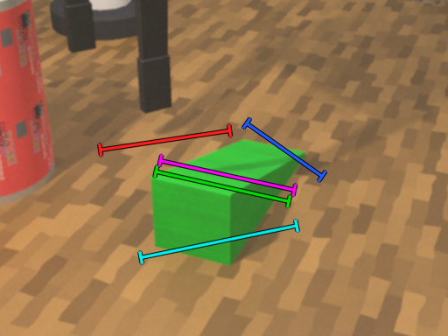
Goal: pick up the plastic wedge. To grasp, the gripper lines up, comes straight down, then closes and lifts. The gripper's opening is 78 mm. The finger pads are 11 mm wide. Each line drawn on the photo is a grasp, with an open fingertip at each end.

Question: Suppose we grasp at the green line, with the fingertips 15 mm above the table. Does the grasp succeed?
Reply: Yes.
